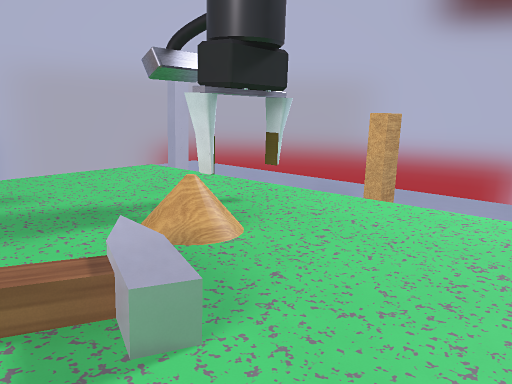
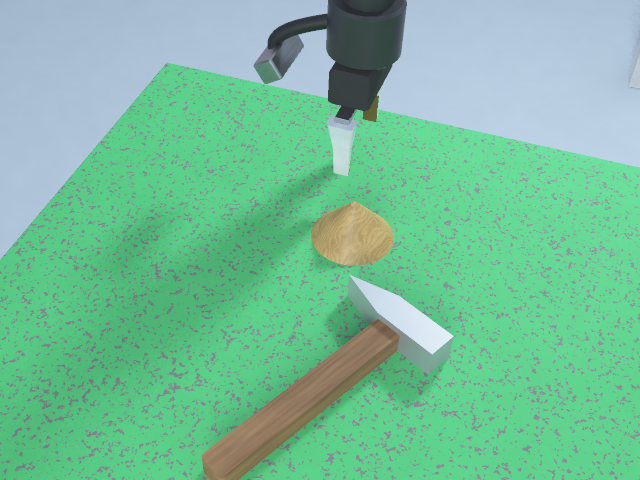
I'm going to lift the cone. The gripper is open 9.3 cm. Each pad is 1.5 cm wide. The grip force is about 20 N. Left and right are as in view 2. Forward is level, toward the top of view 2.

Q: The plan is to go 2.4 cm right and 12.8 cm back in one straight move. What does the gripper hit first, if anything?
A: The cone
